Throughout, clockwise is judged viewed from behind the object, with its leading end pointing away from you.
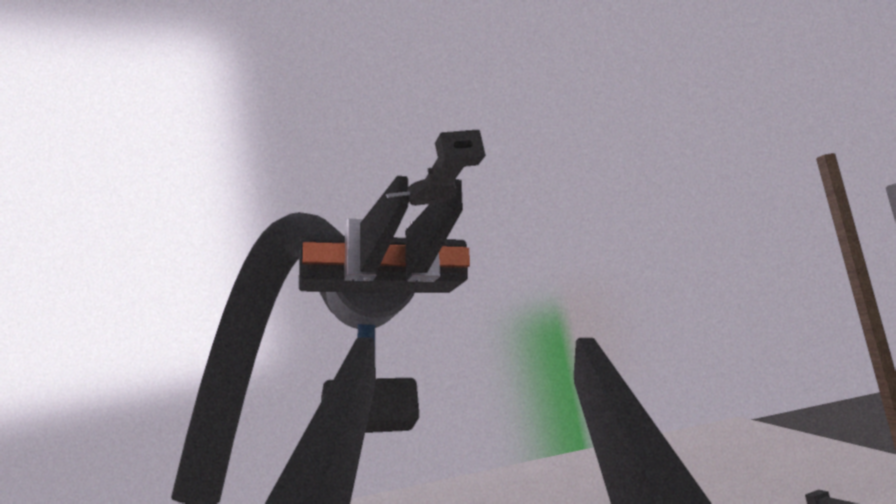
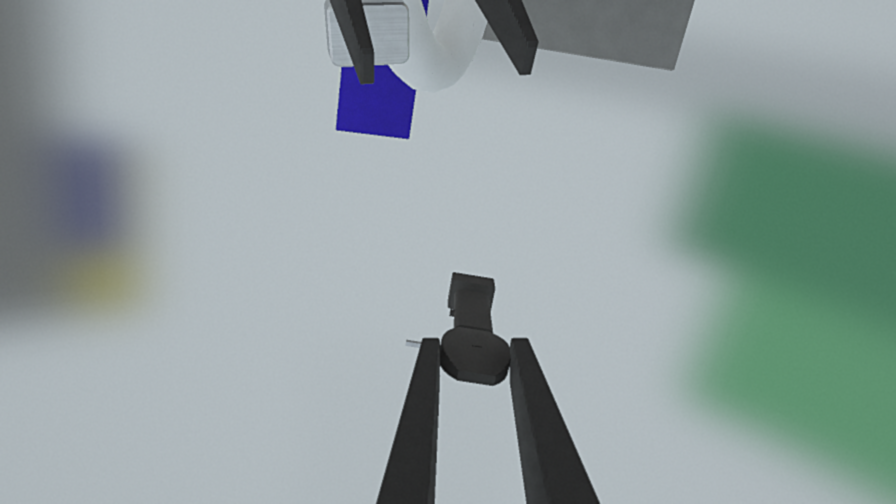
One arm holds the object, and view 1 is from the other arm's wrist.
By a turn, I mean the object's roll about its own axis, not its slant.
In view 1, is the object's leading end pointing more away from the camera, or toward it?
toward
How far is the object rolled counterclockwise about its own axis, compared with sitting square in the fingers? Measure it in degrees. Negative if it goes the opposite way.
-9.7
